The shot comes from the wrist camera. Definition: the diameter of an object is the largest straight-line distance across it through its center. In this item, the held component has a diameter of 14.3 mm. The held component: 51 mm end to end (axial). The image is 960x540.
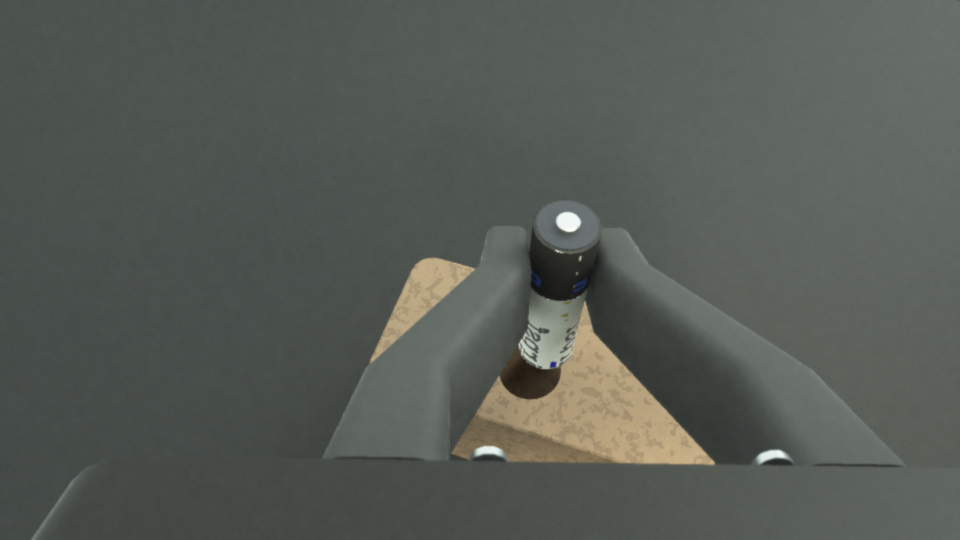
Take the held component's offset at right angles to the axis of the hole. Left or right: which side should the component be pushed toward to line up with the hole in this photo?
left

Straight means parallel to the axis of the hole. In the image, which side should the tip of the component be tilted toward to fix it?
Right

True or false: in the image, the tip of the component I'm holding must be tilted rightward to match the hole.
True

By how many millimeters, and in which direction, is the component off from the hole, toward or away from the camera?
2.5 mm away from the camera

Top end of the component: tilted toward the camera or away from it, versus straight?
Away
